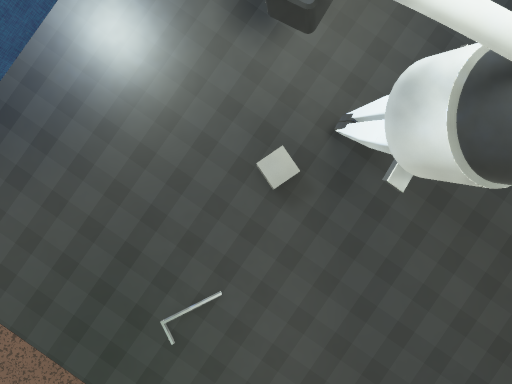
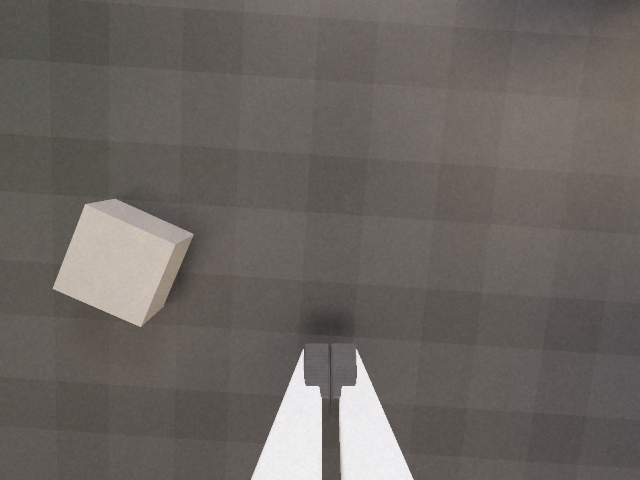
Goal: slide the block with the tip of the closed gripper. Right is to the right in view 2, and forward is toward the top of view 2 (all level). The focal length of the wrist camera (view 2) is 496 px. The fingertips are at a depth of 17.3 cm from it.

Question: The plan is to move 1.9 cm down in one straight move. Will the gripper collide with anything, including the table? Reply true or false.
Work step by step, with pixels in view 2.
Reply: Path of the gripper's tip: (329, 353) to (329, 334)
Height above the table: 1.5 cm to -0.4 cm
After 1.4 cm, a finger hits the table at (309, 347).
Answer: true
